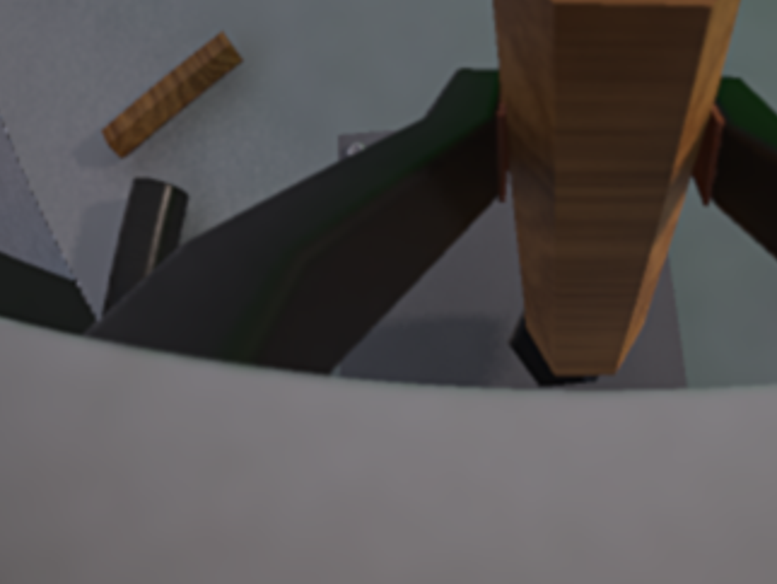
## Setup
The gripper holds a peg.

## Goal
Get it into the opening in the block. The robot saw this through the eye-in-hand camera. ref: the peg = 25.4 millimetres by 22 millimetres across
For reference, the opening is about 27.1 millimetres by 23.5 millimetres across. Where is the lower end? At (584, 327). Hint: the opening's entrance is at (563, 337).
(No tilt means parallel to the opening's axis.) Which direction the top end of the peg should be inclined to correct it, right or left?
It should be inclined to the right.

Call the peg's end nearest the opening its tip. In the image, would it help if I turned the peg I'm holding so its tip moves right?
No

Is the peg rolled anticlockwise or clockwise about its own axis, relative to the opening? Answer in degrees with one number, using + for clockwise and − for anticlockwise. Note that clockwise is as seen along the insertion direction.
+7

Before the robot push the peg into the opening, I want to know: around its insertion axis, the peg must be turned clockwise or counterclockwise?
Counterclockwise

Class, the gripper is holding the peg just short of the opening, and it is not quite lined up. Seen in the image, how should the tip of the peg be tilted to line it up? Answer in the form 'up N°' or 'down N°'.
up 14°
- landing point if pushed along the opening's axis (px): (578, 333)
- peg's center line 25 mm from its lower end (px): (590, 280)

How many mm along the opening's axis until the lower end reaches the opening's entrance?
Can't tell exactly from nearly end-on: probably 11 to 27 mm. A look from the side would help.

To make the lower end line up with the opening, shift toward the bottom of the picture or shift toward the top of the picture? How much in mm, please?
1 mm down
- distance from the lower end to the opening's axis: 4 mm
